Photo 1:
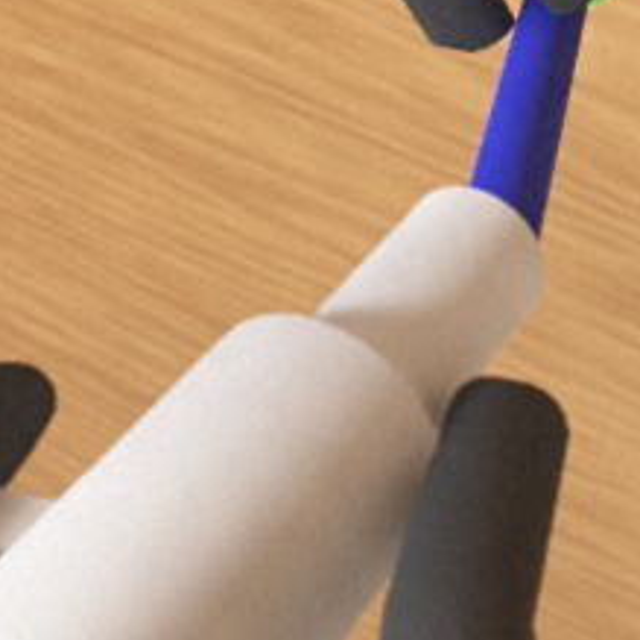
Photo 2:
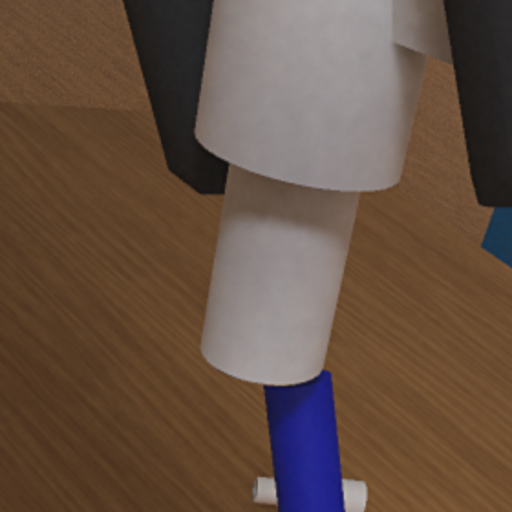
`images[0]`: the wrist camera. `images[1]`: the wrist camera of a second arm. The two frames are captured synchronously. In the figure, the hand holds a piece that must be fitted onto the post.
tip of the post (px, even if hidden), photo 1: (488, 275)
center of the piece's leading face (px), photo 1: (479, 251)
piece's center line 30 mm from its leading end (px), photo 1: (176, 604)
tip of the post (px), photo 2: (297, 377)
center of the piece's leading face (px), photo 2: (262, 358)
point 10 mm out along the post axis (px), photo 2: (284, 260)
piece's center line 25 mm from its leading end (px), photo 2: (319, 51)
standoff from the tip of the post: 2.6 mm
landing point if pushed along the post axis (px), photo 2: (266, 389)
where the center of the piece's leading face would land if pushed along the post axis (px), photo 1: (485, 227)
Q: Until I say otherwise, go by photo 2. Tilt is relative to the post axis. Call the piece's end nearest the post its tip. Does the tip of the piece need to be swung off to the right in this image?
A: Yes.
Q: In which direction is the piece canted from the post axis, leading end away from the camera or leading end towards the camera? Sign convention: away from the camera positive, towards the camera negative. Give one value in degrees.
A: 14
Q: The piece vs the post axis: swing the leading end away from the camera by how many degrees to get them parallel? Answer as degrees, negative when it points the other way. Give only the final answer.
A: -14
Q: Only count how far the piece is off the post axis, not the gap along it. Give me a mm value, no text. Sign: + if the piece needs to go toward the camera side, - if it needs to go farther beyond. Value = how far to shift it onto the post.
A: -2.6
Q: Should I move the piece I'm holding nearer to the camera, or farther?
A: I should move it farther.
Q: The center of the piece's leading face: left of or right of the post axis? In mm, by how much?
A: left, 2.6 mm
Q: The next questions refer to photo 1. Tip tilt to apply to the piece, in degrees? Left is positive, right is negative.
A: +19°
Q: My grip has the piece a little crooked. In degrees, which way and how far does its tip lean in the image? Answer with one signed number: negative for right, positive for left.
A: -19°
